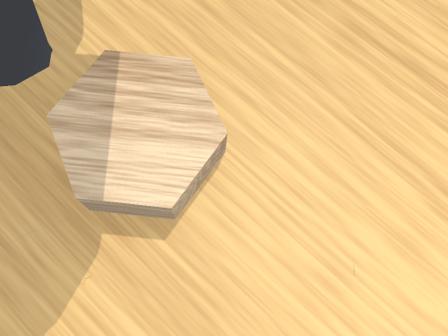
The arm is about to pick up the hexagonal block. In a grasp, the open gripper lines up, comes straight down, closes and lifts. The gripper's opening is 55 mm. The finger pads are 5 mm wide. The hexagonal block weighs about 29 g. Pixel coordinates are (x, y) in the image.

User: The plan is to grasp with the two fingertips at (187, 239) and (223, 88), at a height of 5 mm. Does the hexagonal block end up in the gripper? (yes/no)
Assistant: no
